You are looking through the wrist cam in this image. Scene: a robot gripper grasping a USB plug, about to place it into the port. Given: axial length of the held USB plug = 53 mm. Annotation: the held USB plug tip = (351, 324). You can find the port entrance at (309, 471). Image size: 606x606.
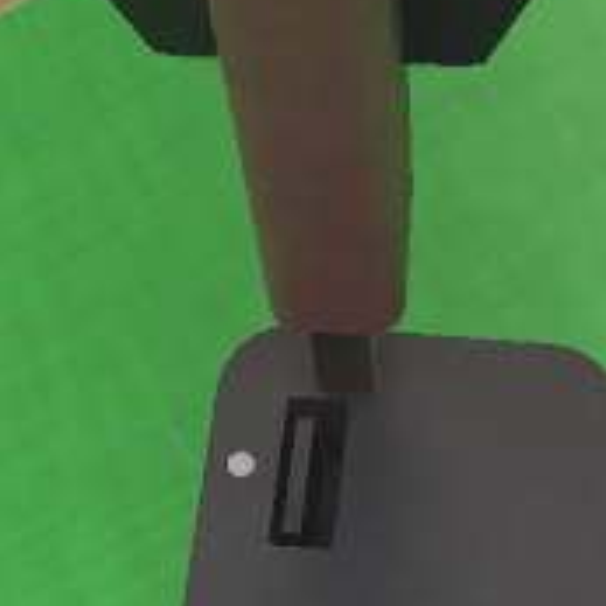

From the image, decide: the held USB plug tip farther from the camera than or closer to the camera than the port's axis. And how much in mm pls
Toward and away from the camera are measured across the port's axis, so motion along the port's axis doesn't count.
10.9 mm farther
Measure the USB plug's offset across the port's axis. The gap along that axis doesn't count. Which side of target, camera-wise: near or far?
Far.
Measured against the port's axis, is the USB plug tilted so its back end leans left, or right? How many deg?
1° left
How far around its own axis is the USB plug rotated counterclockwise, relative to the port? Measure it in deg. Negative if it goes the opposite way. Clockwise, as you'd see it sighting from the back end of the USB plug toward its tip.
3
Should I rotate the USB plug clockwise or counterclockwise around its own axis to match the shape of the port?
clockwise
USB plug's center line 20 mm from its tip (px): (335, 185)
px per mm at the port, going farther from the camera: 12.0
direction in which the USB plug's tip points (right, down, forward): [0.01, 0.45, 0.90]
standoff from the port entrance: 2.4 mm
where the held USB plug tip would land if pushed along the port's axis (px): (352, 339)
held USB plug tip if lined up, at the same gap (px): (307, 459)
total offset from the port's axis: 11.8 mm
